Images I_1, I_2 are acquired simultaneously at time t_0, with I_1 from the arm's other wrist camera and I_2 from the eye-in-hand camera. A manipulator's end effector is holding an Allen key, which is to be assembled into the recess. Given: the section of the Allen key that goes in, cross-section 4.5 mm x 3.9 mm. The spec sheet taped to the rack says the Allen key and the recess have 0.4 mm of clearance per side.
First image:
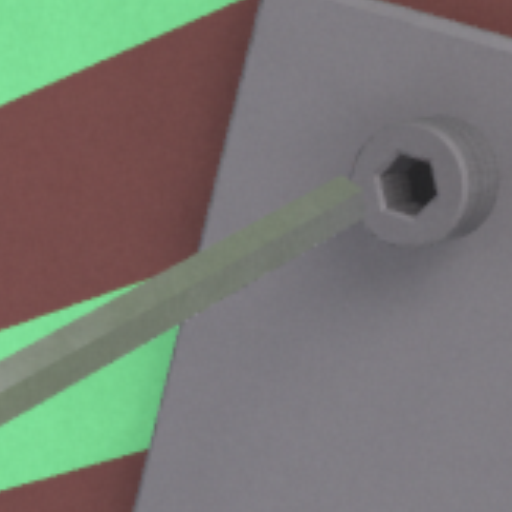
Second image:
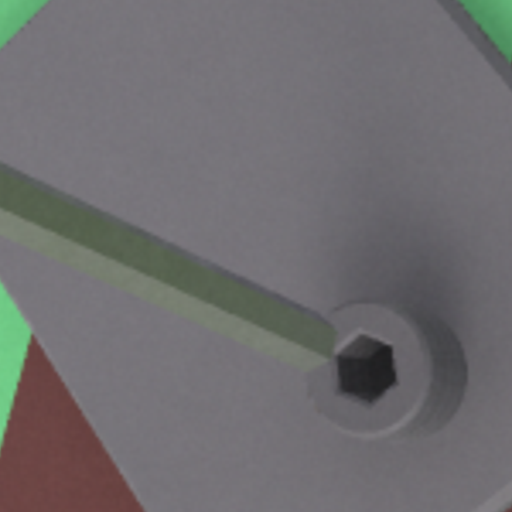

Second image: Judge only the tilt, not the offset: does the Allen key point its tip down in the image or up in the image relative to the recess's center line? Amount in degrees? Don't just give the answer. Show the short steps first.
Tip at (314, 343)
30 mm back along its center line: (51, 221)
If it were straight, that would be at (88, 307)
The difference has a component of 79.8 px up in the image
At about 15.3 px/mm, that's 79.8 / 15.3 = 5.2 mm
Its rear end leans asin(5.2 / 30) = 10° that way, so its tip points down in the image
=> down, 10 degrees

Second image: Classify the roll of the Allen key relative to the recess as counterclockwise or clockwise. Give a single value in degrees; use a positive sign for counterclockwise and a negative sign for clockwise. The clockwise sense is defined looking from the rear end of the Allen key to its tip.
-15

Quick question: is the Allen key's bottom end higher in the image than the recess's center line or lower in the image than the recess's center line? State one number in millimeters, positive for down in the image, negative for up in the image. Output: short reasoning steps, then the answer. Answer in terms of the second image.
Tip at (314, 343), recess at (363, 367)
Gap along the axis ≈ 8.2 mm
Pushed straight in, it lands at (367, 352)
Its miss has a component of 16.1 px up in the image
Scale that way ≈ 13.21 px/mm
Offset = 16.1 / 13.21 = 1.2 mm
=> -1.2

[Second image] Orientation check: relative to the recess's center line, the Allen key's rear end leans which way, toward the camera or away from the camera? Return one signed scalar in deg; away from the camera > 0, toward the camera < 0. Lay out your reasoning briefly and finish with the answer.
Tip at (314, 343)
30 mm back along its center line: (51, 221)
If it were straight, that would be at (88, 307)
The difference has a component of 55.3 px away from the camera
At about 12.86 px/mm, that's 55.3 / 12.86 = 4.3 mm
Its rear end leans asin(4.3 / 30) = 8° that way, so its tip points toward the camera
=> 8
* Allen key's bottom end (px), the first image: (345, 200)
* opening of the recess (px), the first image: (405, 186)
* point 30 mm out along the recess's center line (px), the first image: (217, 225)
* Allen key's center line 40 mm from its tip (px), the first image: (31, 376)
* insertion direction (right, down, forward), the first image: [0.66, -0.19, 0.72]
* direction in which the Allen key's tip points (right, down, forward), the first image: [0.70, -0.38, 0.60]
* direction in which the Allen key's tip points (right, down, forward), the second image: [0.74, 0.34, 0.58]
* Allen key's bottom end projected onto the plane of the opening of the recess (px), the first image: (392, 190)
